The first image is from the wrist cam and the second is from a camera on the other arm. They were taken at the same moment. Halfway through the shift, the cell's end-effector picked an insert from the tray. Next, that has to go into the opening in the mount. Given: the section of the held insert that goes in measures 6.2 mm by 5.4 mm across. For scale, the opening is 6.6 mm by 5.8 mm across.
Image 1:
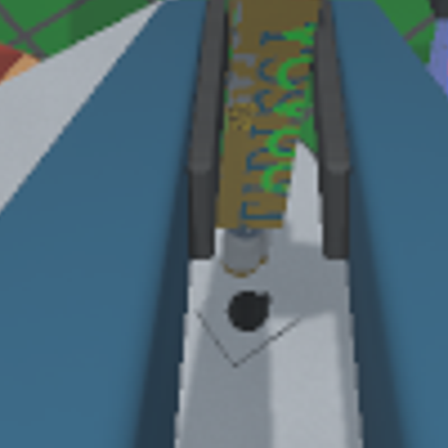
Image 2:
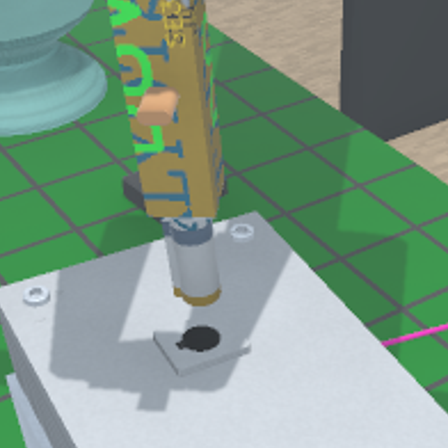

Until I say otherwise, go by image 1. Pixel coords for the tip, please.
(240, 259)

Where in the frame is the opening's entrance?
(247, 311)

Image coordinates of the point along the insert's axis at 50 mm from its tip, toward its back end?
(270, 18)

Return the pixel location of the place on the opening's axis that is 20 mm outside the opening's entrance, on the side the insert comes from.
(251, 238)

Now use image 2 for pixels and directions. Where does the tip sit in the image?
(201, 294)

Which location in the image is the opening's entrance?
(201, 338)

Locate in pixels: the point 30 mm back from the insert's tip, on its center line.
(170, 83)

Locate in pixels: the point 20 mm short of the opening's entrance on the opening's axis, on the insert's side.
(190, 219)

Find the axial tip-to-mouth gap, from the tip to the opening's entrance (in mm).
9.9 mm

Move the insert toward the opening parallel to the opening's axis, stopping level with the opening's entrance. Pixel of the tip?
(206, 350)

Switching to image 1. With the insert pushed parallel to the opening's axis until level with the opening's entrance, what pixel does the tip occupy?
(239, 294)

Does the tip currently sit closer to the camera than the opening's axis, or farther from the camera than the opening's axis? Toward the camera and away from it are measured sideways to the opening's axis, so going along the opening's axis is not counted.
farther

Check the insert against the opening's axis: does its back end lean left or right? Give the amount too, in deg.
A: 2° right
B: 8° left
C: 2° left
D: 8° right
A

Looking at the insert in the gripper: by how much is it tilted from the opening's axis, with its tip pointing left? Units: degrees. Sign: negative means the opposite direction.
2

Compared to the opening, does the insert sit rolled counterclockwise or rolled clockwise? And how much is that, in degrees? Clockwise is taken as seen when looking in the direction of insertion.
clockwise, 34°

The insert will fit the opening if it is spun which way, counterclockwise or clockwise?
counterclockwise

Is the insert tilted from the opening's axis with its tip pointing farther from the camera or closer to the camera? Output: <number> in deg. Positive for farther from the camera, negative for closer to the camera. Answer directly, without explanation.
-1

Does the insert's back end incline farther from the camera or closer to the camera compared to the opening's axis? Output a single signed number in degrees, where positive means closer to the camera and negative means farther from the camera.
-1
